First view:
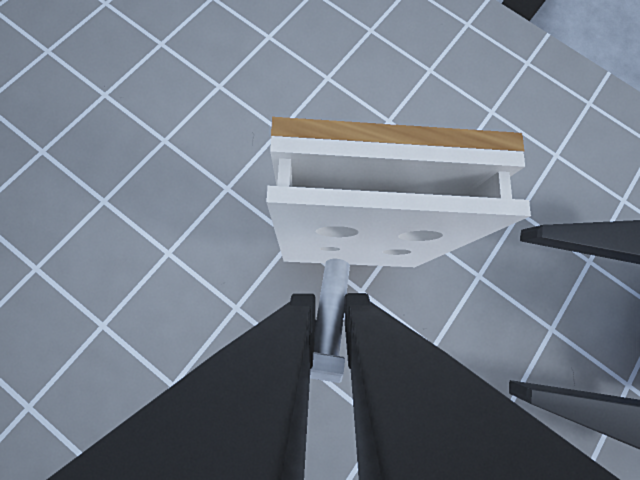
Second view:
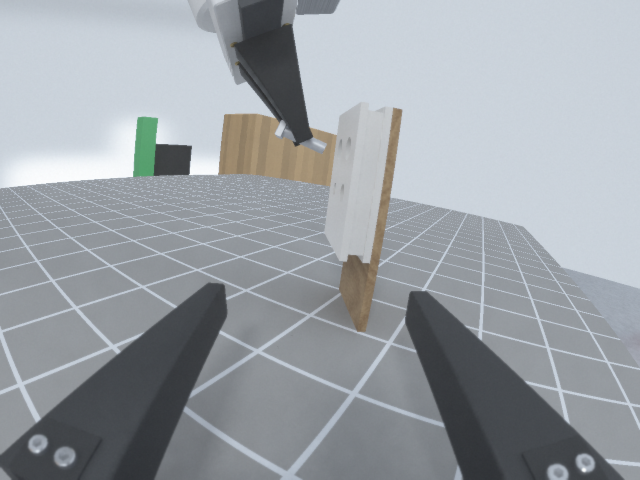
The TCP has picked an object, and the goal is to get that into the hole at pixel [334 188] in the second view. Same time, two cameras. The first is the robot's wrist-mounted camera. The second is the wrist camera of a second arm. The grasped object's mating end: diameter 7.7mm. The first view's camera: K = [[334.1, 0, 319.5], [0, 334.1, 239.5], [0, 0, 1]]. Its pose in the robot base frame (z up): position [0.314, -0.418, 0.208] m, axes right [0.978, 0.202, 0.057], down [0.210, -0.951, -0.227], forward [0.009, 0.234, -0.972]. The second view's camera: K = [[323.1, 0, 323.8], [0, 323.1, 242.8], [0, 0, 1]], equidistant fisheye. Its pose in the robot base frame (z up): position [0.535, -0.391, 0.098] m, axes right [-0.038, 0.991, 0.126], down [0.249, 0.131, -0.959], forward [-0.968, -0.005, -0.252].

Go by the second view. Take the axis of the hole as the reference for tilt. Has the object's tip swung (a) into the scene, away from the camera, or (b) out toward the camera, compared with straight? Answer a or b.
b
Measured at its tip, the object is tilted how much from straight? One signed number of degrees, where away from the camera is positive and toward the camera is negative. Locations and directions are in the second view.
-8°
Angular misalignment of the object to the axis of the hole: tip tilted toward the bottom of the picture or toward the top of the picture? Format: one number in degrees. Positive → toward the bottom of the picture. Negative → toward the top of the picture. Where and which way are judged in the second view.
18
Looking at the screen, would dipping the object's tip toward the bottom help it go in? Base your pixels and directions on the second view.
No
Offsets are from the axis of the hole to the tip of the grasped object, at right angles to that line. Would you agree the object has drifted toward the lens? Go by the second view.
Yes
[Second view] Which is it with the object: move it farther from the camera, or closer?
Move it farther from the camera, 1 mm.
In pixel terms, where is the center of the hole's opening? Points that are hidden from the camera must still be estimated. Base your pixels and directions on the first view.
(329, 249)
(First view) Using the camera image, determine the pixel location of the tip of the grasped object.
(337, 264)
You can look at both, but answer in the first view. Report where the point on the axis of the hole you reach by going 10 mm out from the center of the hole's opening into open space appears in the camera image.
(329, 274)
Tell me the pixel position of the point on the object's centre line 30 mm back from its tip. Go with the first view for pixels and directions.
(323, 363)
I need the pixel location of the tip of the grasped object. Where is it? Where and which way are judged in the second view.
(324, 149)
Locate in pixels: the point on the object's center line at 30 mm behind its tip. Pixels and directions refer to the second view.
(283, 130)
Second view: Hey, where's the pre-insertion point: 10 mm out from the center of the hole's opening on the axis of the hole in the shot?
(319, 186)
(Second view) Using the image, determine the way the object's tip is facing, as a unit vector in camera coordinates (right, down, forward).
[0.90, 0.42, 0.10]
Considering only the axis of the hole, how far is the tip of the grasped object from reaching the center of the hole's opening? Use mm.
10 mm
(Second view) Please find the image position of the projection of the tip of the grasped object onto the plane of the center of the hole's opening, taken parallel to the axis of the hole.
(339, 151)
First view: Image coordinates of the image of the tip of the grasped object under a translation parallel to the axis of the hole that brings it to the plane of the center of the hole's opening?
(338, 233)
